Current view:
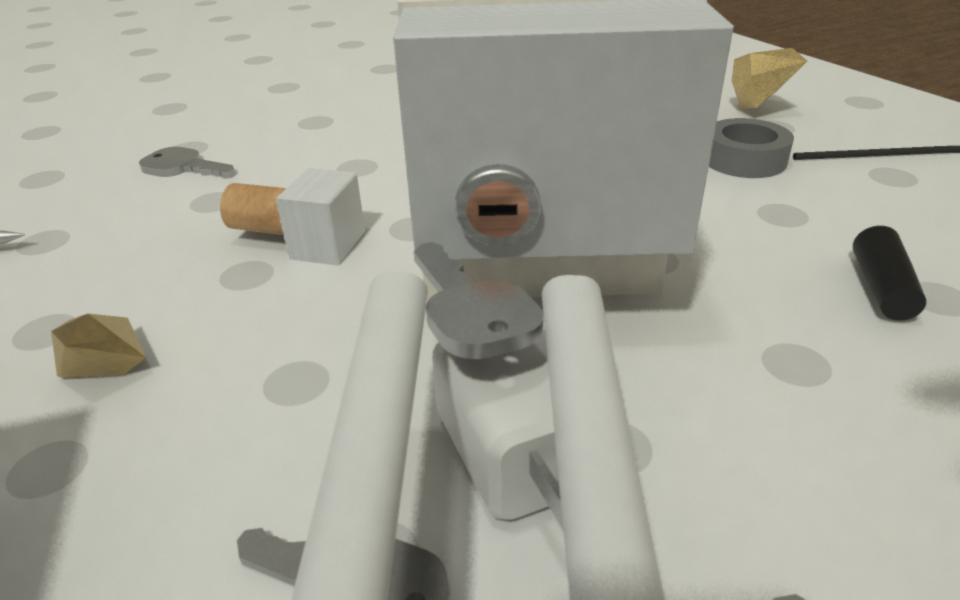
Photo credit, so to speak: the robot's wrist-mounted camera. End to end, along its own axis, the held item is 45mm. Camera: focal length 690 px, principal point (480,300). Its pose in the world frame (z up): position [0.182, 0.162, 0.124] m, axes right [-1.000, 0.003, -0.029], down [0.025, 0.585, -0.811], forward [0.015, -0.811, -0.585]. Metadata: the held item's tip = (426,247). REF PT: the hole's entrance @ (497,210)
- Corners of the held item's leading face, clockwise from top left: (421,243), (431,241), (432,250), (421,252)
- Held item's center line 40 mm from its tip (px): (497,333)
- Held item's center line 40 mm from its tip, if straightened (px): (414,354)
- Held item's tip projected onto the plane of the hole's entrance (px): (426,245)
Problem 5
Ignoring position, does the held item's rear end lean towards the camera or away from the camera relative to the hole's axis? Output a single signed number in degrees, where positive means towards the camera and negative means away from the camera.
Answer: 5
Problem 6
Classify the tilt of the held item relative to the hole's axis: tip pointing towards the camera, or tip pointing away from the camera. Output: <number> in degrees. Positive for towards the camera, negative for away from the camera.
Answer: -5
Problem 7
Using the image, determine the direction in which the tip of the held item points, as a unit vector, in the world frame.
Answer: [0.41, -0.91, -0.05]
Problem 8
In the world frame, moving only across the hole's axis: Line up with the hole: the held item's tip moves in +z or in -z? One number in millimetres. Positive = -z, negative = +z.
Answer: -9.2
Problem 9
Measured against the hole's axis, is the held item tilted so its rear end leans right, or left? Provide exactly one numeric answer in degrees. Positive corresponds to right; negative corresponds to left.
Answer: 24
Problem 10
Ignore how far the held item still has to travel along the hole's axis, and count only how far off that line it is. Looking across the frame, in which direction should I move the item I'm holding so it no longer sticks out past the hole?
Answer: To the right.
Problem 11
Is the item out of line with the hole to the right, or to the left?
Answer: left
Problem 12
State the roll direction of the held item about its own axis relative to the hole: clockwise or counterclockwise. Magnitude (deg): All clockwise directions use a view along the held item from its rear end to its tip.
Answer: Clockwise, 2 deg
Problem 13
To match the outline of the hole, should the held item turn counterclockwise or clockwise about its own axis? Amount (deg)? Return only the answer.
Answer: Counterclockwise, 2 deg
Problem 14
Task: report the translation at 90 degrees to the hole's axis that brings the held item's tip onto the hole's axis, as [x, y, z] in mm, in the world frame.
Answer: [-17.3, 0.0, 9.2]
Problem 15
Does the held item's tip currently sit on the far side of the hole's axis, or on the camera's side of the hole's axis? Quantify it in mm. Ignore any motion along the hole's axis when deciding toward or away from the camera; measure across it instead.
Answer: Far side, 10.5 mm
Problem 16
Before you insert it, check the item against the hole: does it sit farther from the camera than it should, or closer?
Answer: Farther
